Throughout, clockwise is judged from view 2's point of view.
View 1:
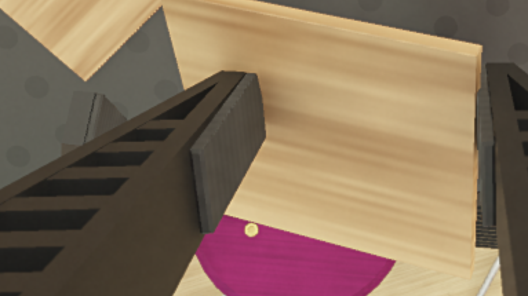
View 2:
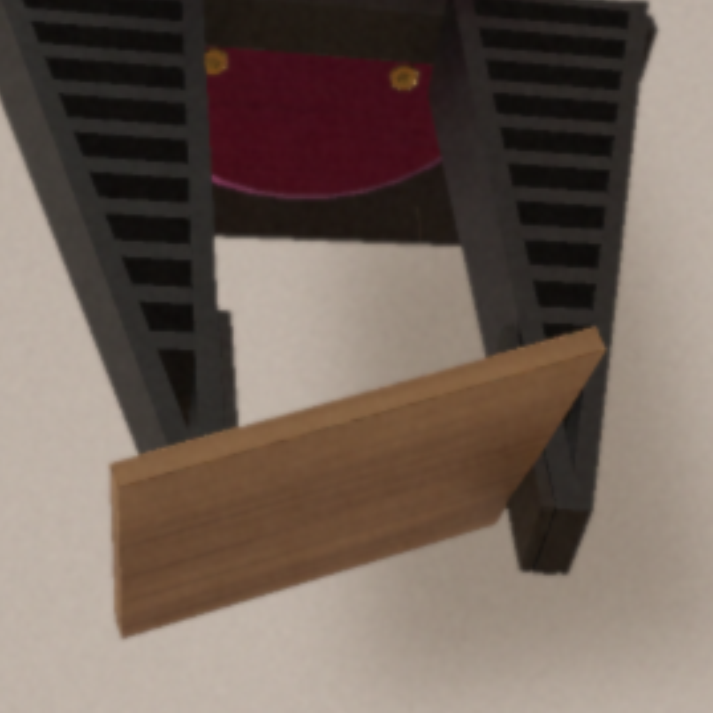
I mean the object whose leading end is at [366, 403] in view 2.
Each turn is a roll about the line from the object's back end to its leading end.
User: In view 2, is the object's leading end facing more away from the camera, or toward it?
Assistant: Toward
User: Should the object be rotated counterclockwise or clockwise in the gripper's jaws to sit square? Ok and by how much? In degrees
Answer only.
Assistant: 18° clockwise
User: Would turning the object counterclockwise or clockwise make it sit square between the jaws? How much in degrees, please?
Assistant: 18° clockwise
